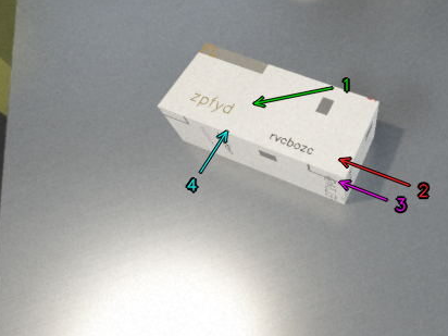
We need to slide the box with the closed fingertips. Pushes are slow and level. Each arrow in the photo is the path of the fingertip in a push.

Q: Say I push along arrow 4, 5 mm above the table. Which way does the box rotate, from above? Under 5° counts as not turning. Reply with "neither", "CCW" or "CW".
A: CW
